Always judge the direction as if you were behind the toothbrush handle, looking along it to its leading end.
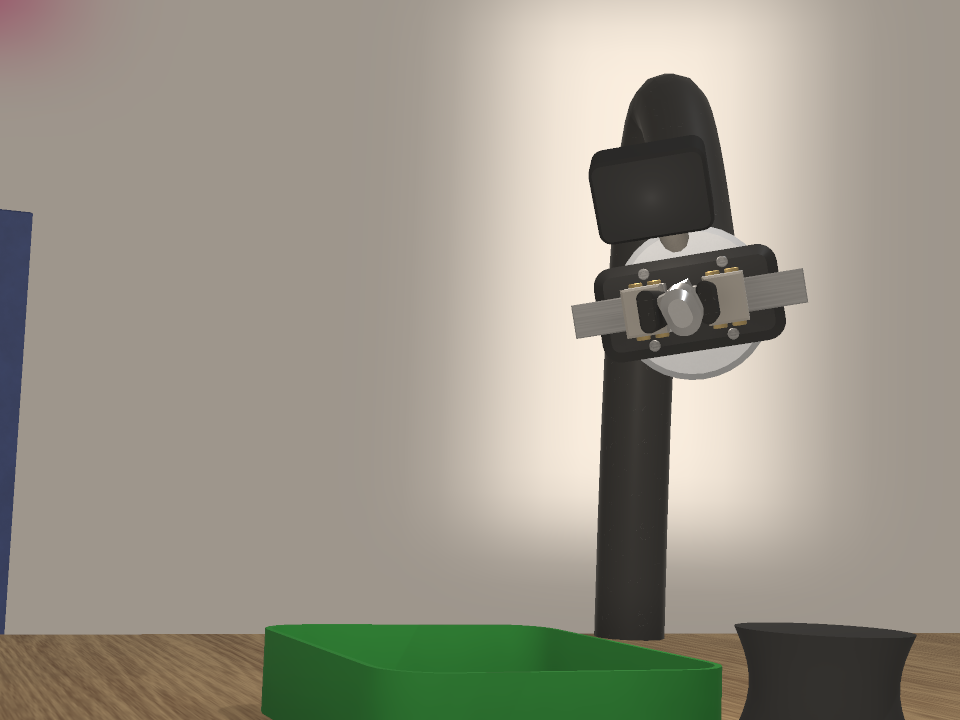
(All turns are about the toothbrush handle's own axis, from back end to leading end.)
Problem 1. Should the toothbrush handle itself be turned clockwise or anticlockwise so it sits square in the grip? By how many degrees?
anticlockwise, 18°
